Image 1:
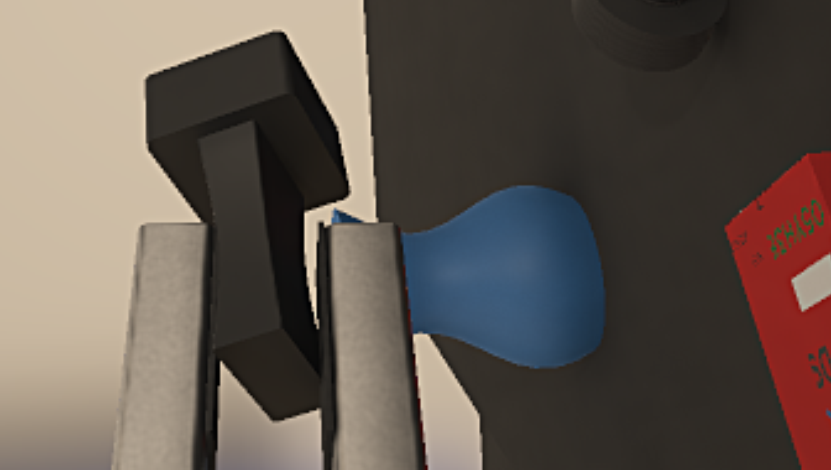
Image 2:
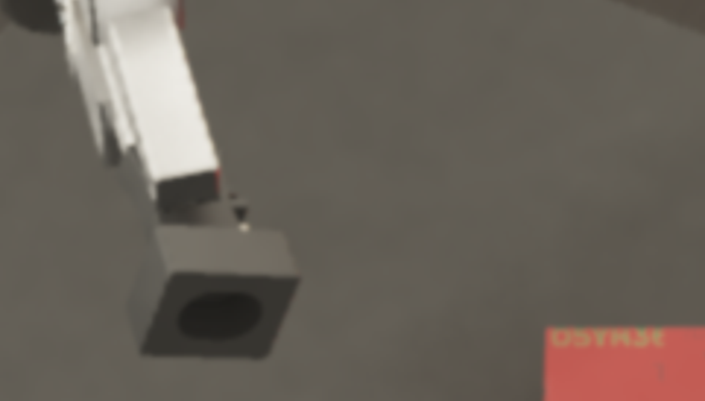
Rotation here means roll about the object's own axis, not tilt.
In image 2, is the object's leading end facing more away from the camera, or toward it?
Toward
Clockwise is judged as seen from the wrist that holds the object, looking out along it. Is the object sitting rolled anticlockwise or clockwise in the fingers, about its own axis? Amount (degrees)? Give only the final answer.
Anticlockwise, 21 degrees
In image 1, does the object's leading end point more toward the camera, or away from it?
Away
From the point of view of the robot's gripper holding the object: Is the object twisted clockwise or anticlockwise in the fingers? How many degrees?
Anticlockwise, 21 degrees
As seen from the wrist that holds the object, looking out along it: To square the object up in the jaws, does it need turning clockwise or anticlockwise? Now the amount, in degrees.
Clockwise, 21 degrees
